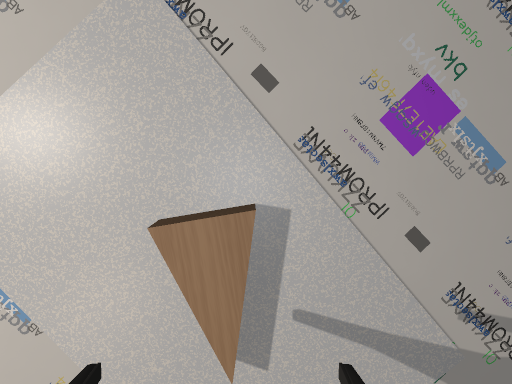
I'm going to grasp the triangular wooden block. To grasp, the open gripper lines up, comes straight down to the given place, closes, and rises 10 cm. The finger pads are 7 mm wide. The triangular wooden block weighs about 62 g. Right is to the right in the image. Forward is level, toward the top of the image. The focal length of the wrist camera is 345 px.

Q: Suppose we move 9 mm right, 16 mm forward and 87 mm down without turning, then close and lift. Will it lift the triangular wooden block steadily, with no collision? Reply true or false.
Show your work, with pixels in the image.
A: Open fingertips: [172, 261] and [318, 262]
Their height above the table: 18 mm
Way in: a finger hits the triangular wooden block at [168, 266].
Answer: false
